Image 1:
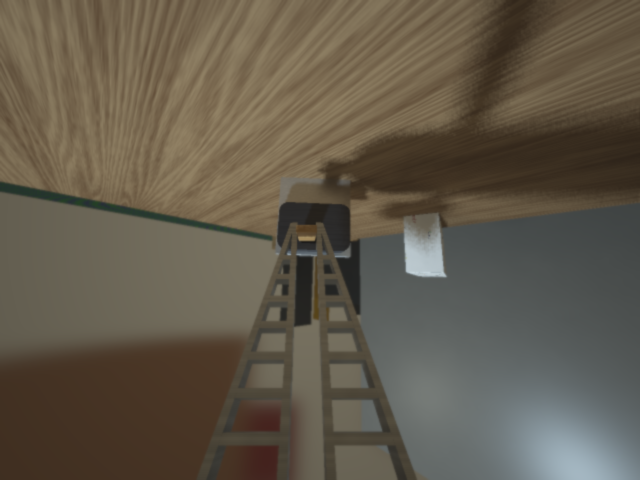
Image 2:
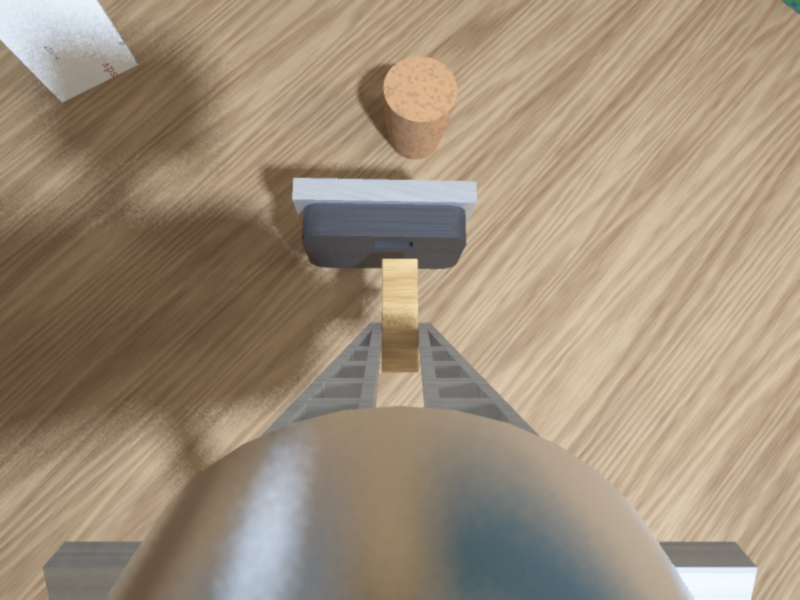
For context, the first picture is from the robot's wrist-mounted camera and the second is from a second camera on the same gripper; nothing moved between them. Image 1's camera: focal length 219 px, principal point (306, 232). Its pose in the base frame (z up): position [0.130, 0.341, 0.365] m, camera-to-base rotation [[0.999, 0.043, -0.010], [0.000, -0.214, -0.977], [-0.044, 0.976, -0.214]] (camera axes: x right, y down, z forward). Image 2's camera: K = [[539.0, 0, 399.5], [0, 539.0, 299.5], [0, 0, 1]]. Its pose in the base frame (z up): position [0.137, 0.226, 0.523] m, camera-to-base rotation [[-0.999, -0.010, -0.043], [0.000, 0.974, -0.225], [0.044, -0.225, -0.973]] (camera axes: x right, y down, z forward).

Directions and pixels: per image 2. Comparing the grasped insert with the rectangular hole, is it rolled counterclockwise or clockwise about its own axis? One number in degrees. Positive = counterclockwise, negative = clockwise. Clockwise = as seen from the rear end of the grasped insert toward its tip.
+3
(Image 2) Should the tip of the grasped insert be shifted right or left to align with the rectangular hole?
left
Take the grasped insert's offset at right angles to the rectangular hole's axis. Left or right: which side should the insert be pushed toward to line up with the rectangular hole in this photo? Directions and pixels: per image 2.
left
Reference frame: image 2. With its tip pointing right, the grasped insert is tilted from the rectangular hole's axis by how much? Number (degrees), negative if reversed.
0
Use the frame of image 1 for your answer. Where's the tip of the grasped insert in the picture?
(306, 237)
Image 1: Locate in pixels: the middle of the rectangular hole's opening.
(309, 239)
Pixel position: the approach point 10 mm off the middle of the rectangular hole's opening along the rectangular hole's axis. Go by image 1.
(309, 236)
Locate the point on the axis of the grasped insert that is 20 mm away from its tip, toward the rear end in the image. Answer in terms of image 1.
(306, 233)
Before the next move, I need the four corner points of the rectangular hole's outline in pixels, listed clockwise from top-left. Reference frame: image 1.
(301, 234), (318, 235), (318, 243), (300, 242)
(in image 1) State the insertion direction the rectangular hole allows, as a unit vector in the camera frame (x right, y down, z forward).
[0.00, 0.21, 0.98]
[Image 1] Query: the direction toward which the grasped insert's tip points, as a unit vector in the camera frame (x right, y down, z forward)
[0.00, 0.15, 0.99]
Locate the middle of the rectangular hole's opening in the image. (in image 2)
(393, 244)
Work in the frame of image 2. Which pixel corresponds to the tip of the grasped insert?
(399, 261)
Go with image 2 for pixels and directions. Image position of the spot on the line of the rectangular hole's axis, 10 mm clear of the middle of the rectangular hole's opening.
(393, 270)
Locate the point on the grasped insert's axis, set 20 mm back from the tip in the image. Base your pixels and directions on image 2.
(399, 312)
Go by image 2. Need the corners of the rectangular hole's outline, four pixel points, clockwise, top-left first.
(373, 241), (413, 241), (412, 247), (373, 247)
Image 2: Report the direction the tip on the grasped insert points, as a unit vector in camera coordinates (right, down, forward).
[0.00, -0.96, 0.29]
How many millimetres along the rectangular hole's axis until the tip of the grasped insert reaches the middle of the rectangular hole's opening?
6.5 mm
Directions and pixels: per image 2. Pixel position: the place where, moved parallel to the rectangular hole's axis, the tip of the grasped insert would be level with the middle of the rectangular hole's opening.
(399, 244)
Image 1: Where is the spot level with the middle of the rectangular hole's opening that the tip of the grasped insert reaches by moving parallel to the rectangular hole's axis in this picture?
(306, 239)
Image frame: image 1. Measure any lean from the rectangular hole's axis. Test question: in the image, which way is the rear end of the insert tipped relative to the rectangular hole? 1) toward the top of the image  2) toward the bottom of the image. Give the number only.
2
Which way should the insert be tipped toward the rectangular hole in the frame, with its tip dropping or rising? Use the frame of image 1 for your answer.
dropping
